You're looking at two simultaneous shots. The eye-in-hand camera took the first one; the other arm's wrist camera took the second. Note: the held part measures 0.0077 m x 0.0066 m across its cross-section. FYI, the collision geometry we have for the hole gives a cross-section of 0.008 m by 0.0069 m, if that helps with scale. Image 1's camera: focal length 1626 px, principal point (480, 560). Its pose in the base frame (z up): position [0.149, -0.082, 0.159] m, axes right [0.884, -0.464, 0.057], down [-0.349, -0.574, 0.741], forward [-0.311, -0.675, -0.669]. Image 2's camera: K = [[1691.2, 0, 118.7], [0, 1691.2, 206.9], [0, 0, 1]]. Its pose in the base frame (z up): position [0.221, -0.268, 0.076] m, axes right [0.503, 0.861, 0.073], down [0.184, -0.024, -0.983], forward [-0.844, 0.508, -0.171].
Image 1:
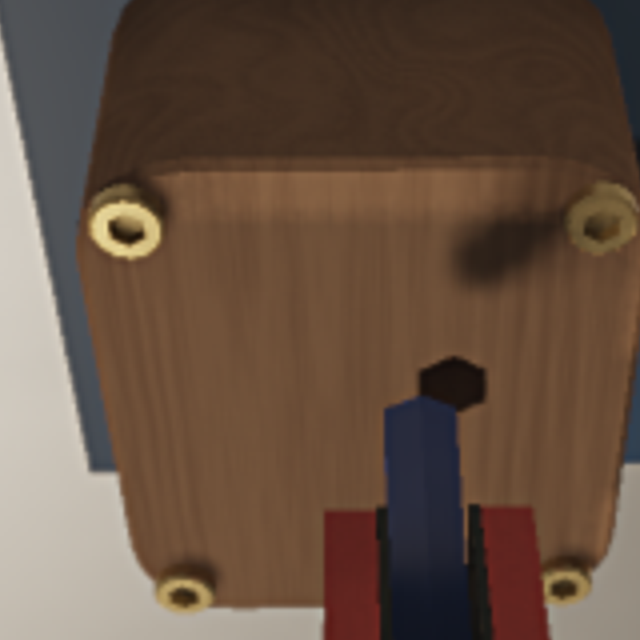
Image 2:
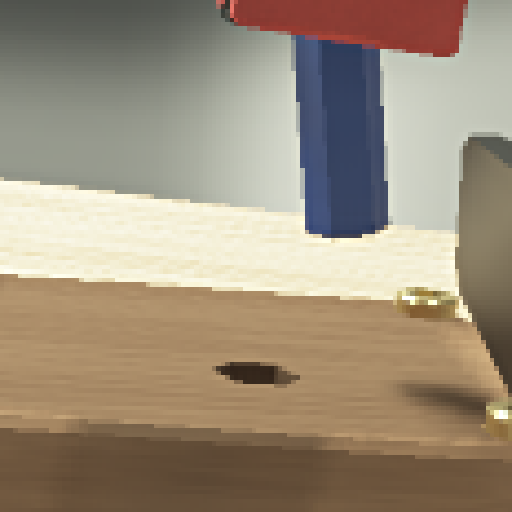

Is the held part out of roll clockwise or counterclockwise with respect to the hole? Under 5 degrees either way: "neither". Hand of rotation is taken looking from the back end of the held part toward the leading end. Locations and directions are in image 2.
neither

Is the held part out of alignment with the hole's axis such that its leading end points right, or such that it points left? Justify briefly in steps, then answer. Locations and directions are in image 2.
Leading end at (347, 231)
10 mm back along its center line: (341, 122)
If it were straight, that would be at (358, 121)
The difference has a component of 17.6 px left
At about 11.26 px/mm, that's 17.6 / 11.26 = 1.6 mm
Its back end leans asin(1.6 / 10) = 9° that way, so its leading end points right
=> Right

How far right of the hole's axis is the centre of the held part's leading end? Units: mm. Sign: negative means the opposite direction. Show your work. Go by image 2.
Leading end at (347, 231), hole at (257, 373)
Gap along the axis ≈ 12.7 mm
Pushed straight in, it lands at (334, 367)
Its miss has a component of 75.9 px right
Scale that way ≈ 11.1 px/mm
Offset = 75.9 / 11.1 = 6.8 mm
=> +6.8

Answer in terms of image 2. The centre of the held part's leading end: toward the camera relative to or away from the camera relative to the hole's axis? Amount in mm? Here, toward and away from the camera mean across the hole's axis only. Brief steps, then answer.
Image 2: leading end at (347, 231), hole at (257, 373)
Image 1: leading end at (419, 419), hole at (453, 386)
Let g be the gap along the axis, d the offset away from image 2's camera, and s the offset to the right in image 2
s ≈ 6.8 mm
In image 2 it looks 13.5 mm out along the axis: 0.97 g + 0.26 d - 0.01 s = 13.5
In image 1 it looks -3.3 mm across the axis (right is positive): -0.98 d + 0.21 s = -3.3
Solving: g = 12.7 mm, d = 4.8 mm
=> 4.8 mm away
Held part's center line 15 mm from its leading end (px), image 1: (426, 556)
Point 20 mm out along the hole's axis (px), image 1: (463, 531)
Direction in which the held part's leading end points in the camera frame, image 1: [-0.06, -0.84, 0.54]
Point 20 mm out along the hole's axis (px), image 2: (277, 152)
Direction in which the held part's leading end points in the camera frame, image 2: [0.09, 0.98, 0.18]
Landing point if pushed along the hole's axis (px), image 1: (415, 329)
